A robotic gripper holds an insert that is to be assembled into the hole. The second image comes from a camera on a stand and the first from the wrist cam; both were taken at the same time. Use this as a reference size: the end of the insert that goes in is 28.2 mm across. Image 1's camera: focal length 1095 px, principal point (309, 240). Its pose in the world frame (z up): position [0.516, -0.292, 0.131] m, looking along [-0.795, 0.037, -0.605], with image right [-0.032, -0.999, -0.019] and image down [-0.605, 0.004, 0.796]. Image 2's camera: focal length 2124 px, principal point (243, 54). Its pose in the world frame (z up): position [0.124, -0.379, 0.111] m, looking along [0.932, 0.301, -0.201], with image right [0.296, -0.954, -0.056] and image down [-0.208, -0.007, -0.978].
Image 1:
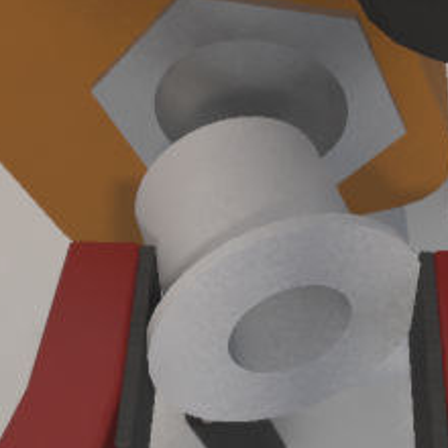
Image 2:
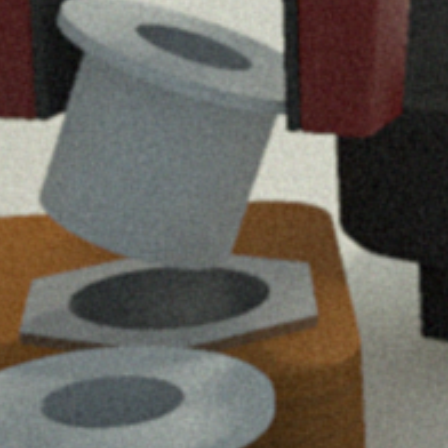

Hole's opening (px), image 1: (251, 112)
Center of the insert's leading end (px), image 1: (229, 192)
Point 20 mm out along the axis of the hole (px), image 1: (243, 217)
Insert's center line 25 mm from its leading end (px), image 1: (285, 318)
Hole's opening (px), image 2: (169, 296)
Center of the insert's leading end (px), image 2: (134, 224)
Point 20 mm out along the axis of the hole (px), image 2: (160, 161)
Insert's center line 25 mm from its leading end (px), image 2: (189, 61)
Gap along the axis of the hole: 12 mm
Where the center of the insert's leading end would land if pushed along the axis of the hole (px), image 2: (140, 305)
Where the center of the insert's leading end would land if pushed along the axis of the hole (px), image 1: (234, 132)
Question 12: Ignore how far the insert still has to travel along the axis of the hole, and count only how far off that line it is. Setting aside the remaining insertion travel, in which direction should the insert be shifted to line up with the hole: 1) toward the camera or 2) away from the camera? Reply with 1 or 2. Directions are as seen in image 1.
1
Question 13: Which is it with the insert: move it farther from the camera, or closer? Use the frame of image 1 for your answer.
Move it closer to the camera, 5 mm.
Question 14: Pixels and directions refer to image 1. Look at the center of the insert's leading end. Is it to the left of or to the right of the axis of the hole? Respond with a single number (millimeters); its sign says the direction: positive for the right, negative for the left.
-2
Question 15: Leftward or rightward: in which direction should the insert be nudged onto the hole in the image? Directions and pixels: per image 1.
Rightward
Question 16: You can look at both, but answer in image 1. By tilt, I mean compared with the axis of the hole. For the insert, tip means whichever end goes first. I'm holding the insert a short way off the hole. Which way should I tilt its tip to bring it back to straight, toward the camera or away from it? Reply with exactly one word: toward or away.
toward
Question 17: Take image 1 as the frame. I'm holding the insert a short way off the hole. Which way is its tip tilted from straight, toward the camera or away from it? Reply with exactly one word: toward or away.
away
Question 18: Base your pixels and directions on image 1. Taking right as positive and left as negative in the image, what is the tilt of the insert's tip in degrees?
-20°
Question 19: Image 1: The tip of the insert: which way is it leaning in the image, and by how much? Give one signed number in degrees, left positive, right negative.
20°
